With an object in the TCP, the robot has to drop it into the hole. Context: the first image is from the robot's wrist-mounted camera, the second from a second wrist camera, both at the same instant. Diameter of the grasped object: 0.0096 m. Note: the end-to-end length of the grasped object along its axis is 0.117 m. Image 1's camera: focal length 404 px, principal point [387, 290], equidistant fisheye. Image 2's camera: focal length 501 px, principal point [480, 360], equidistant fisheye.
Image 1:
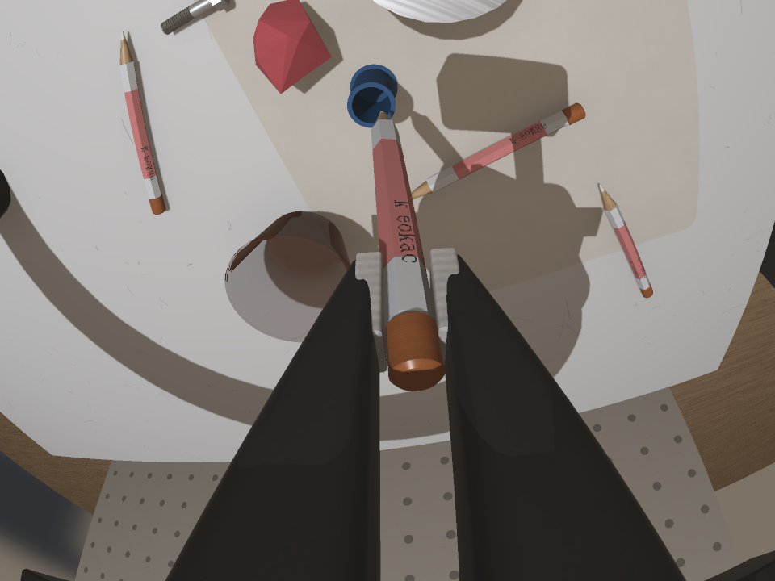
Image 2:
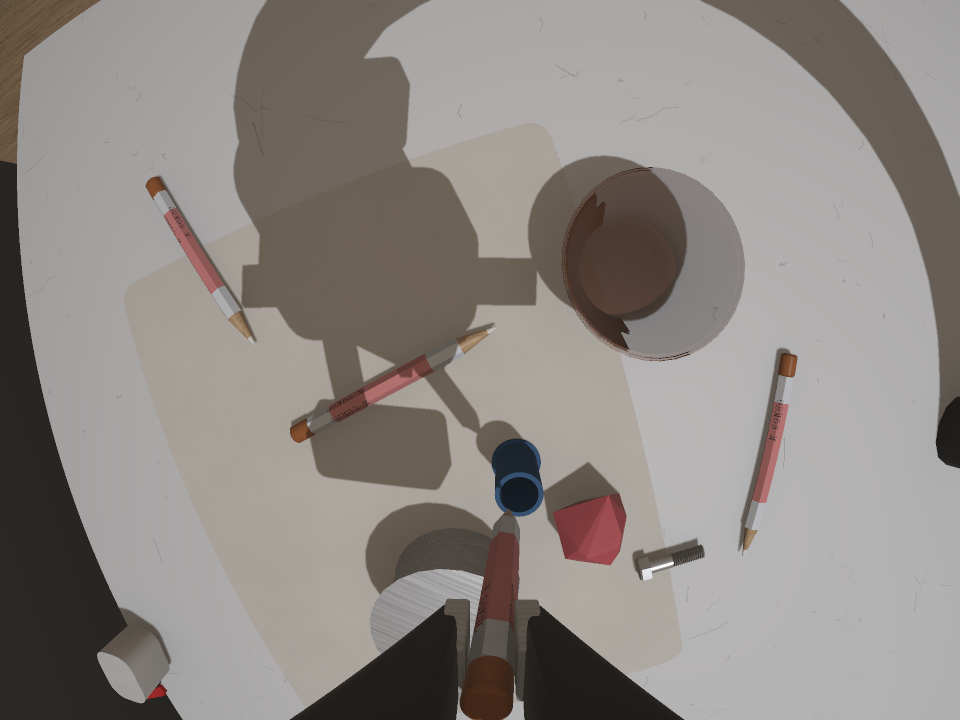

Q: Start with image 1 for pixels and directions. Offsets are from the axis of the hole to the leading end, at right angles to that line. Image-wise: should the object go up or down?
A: Down
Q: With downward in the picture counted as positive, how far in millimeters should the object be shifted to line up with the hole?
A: +0.9 mm
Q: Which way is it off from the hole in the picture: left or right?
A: Right
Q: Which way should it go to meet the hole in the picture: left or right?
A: Left
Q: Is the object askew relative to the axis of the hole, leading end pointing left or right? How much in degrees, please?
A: left, 3.3°
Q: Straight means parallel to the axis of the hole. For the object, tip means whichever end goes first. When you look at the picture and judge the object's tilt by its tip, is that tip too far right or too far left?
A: The tip is too far left.
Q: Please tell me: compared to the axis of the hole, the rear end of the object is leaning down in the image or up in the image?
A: down
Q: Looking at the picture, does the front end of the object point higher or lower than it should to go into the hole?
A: higher
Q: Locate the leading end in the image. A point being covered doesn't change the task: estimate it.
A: [381, 111]
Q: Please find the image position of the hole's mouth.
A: [371, 105]
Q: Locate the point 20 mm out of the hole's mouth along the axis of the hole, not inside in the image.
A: [369, 117]
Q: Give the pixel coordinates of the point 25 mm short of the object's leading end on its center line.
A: [385, 137]
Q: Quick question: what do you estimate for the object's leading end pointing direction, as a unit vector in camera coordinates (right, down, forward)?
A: [-0.06, -0.72, 0.69]
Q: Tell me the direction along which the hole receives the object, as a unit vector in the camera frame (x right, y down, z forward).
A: [0.00, -0.64, 0.77]
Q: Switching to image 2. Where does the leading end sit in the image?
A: [508, 510]
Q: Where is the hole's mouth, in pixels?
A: [519, 494]
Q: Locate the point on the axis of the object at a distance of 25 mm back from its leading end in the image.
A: [506, 532]
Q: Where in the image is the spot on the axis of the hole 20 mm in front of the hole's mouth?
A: [521, 515]
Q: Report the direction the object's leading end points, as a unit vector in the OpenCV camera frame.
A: [0.09, -0.02, 1.00]
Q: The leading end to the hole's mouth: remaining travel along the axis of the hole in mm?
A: 14.2 mm
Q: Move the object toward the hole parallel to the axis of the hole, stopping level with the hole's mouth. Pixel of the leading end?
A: [508, 496]
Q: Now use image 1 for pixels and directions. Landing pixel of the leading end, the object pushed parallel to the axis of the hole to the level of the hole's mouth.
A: [382, 103]
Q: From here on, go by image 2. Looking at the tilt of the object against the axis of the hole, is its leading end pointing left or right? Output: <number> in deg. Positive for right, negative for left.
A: +2.3
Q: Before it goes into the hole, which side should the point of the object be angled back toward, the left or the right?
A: It should be angled back toward the left.
